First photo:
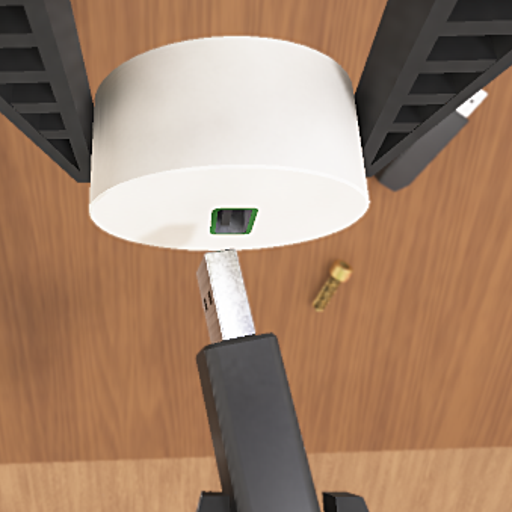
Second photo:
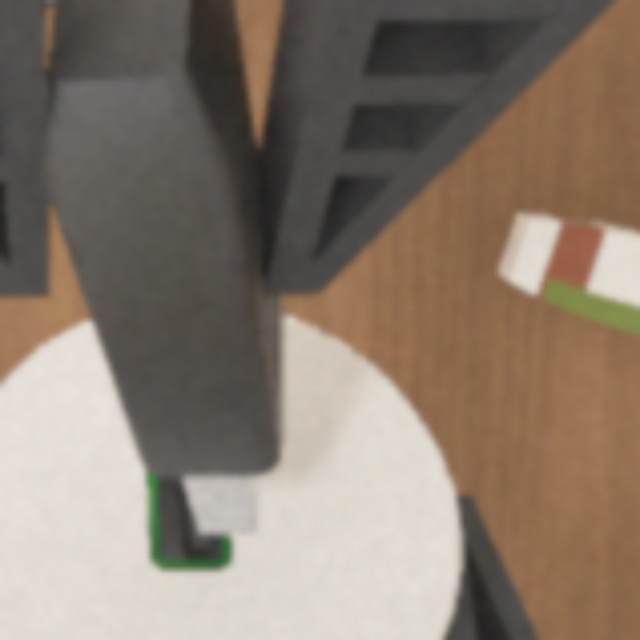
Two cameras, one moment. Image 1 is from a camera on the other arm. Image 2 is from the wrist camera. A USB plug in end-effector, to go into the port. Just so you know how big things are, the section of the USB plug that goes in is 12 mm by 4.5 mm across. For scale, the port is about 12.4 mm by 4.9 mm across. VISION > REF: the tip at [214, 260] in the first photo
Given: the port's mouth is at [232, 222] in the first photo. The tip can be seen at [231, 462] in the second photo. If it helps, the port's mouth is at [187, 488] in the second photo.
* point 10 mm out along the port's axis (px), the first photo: [235, 288]
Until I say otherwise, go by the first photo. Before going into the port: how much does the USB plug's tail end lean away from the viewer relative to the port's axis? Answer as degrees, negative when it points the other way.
1
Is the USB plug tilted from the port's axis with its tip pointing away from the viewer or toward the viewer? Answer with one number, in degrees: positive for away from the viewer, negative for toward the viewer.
-1
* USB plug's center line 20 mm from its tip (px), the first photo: [246, 404]
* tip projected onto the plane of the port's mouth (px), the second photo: [225, 495]
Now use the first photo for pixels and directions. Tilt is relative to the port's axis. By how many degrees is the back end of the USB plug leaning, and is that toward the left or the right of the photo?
10°, toward the right.
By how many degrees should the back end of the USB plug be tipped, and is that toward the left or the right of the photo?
10°, toward the left.
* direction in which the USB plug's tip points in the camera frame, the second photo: [0.22, 0.54, 0.81]
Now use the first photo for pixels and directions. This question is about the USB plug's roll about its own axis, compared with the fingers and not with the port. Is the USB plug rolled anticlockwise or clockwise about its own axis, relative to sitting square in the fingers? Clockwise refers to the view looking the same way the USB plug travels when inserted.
clockwise
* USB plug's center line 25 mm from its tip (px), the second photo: [190, 295]
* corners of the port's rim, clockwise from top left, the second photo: [153, 419], [213, 418], [223, 561], [159, 561]
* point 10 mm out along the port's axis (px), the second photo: [195, 432]
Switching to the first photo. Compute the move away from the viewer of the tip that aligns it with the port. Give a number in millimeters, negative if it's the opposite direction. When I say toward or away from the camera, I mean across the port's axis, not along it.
0.8
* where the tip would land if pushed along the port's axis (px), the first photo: [213, 221]
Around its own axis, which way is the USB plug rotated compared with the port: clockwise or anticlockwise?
clockwise
